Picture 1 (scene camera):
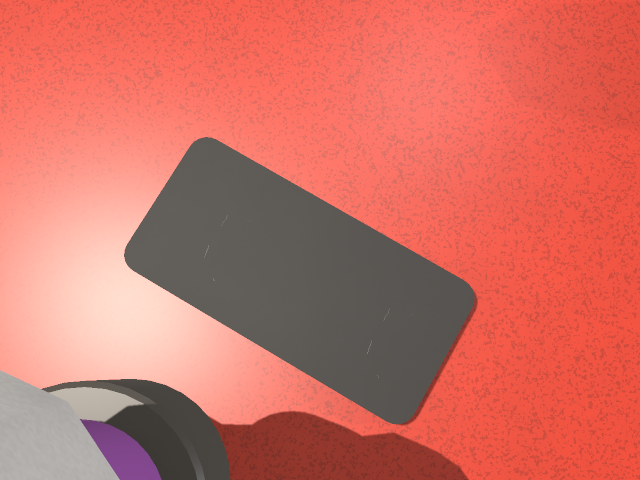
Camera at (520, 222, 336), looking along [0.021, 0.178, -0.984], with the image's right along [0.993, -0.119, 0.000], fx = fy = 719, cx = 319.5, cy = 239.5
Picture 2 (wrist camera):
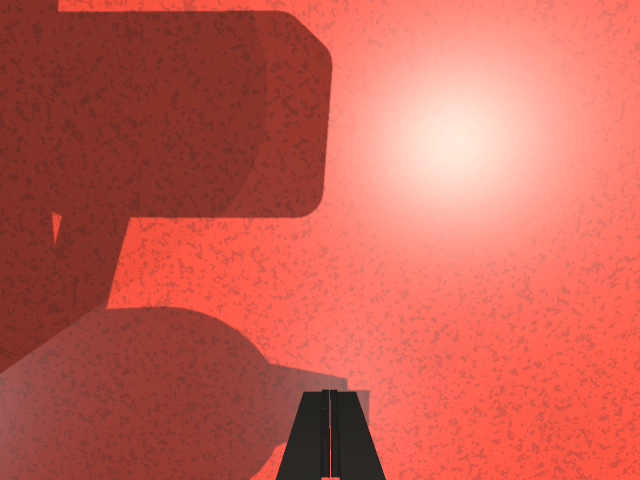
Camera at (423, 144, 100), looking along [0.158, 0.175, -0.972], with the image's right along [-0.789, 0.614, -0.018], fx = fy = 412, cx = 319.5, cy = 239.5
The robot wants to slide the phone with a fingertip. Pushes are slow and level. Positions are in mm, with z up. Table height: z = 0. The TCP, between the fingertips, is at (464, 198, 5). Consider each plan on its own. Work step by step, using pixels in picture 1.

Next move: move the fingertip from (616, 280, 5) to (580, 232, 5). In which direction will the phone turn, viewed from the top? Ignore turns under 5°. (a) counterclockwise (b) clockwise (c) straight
Center of mass: (298, 276)
Path: (508, 222) to (447, 332)
Looking along the push, its line passes 72 mm left of the center of mass.
Pushing on the left turns it clockwise.
Answer: b

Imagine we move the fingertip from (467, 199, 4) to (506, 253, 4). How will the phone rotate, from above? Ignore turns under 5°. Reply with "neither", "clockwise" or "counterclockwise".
Center of mass: (298, 276)
Path: (207, 437) to (282, 306)
The line of the push goes through the center of mass.
That leaves almost no lever to turn it.
Answer: neither

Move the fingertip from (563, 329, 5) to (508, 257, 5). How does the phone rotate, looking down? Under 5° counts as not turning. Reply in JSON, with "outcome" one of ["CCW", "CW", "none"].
Center of mass: (298, 276)
Path: (382, 136) to (286, 298)
The line of the push goes through the center of mass.
That leaves almost no lever to turn it.
Answer: {"outcome": "none"}
